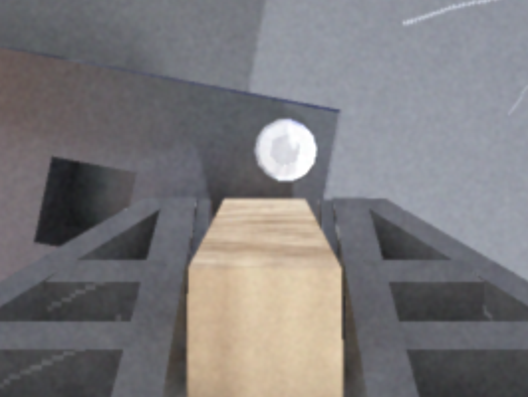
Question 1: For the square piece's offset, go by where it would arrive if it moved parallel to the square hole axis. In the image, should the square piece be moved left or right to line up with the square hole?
Left

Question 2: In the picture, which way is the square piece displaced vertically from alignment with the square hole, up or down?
Down

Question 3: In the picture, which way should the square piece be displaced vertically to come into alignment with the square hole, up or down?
Up

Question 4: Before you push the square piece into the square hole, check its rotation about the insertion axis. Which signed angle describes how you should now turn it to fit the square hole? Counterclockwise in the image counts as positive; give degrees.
-11°

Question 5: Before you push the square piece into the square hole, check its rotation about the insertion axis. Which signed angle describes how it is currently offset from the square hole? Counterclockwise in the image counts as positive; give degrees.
+11°
